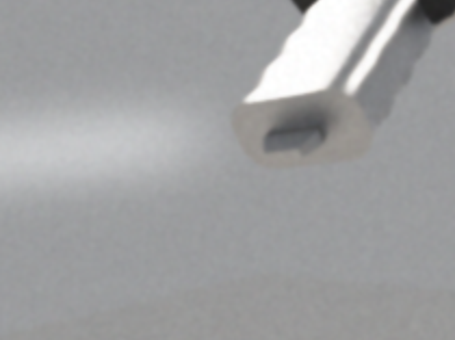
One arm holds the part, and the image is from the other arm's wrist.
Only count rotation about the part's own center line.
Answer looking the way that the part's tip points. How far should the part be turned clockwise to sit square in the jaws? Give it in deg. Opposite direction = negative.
17
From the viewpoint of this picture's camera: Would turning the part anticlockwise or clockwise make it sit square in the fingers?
anticlockwise
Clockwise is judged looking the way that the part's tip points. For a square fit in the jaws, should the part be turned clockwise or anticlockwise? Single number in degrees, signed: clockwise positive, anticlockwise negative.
17
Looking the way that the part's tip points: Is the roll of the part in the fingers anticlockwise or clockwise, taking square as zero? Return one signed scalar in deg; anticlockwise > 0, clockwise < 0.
17
